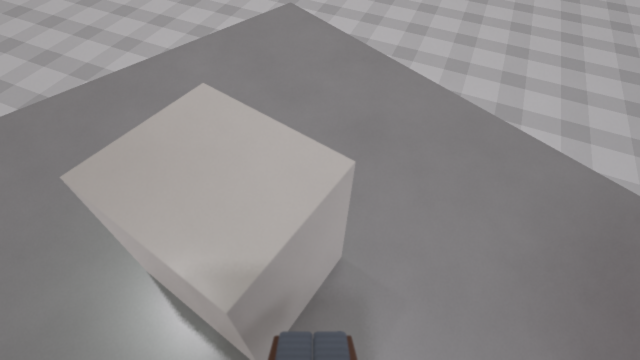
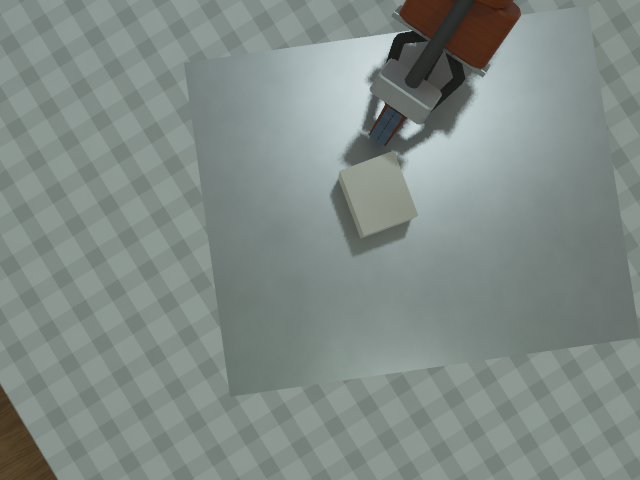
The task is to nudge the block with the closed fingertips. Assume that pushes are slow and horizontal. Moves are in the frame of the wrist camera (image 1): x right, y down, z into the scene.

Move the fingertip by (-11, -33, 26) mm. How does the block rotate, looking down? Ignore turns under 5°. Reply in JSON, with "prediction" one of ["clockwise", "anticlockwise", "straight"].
{"prediction": "anticlockwise"}

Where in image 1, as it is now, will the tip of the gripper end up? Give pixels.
(282, 221)

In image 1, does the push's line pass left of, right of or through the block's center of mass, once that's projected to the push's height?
Right of it
